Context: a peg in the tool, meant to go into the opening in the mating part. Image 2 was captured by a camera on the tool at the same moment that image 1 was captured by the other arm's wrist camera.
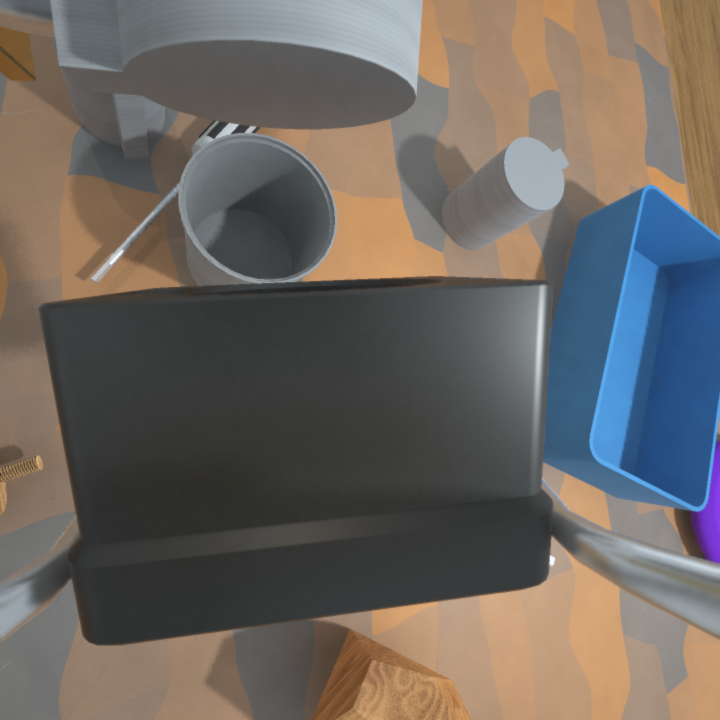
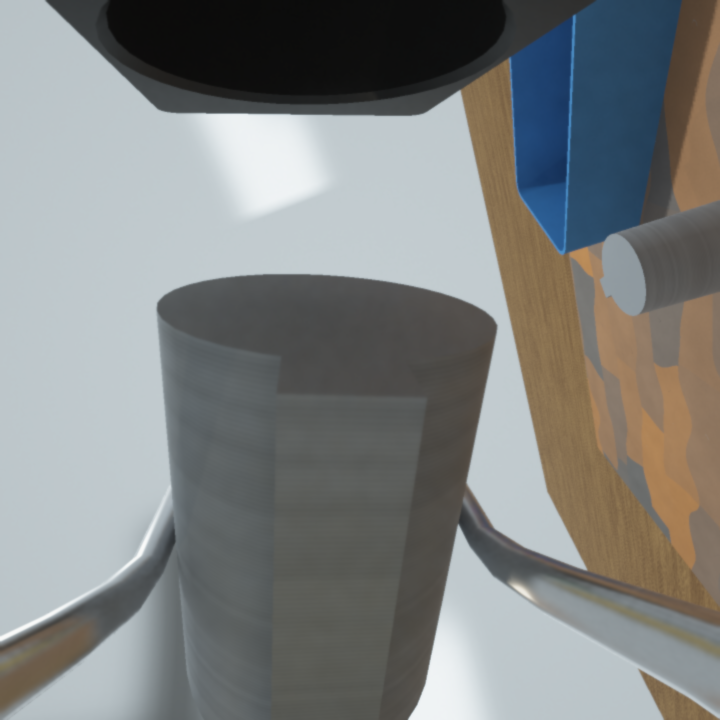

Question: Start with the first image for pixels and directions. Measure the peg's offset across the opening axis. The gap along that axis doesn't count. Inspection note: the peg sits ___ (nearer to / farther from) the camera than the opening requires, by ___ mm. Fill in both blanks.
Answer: Farther from, 0.7 mm

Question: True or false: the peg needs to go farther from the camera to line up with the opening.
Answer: False

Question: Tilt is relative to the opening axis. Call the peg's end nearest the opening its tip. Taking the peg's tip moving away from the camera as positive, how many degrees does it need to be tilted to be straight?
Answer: -5°

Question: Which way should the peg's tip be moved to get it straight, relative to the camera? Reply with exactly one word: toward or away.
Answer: toward

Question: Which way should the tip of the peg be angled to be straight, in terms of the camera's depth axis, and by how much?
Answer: Toward the camera, 5°

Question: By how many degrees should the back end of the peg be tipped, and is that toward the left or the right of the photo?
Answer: 3°, toward the left.

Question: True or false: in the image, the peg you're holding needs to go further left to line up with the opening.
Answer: False

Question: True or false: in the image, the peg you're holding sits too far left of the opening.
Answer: True
